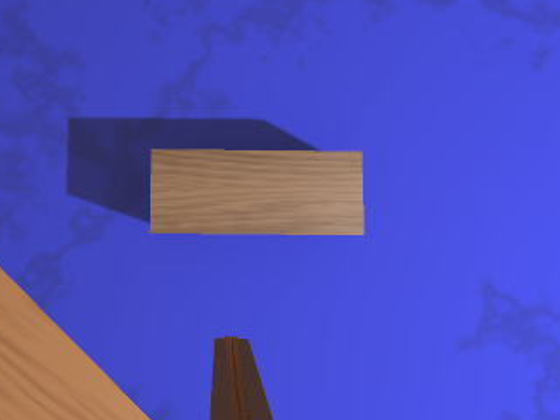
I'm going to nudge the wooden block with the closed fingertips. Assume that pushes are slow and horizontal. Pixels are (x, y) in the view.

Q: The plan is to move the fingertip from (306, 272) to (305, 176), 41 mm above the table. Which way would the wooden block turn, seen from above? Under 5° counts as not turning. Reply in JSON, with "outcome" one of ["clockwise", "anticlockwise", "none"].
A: {"outcome": "anticlockwise"}
